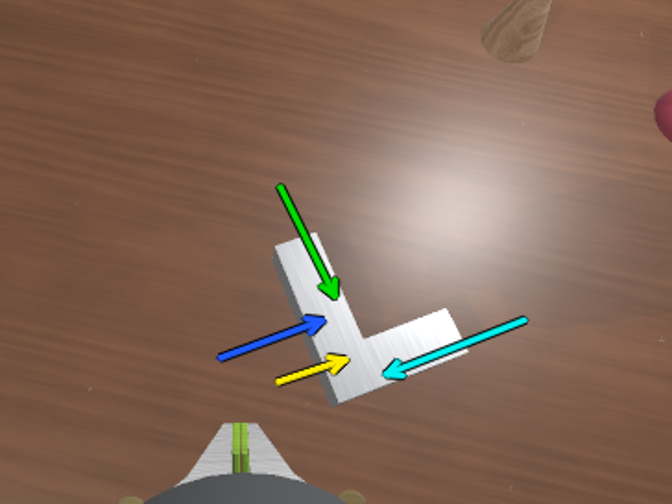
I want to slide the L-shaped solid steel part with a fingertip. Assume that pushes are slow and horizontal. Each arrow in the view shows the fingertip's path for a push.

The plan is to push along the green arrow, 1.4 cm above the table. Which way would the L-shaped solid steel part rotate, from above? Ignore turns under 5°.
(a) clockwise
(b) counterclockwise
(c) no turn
c

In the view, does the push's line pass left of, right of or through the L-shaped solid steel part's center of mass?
Through it

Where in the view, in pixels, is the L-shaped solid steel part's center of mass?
(353, 329)

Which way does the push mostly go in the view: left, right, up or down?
down

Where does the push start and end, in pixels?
From (280, 187) to (334, 296)
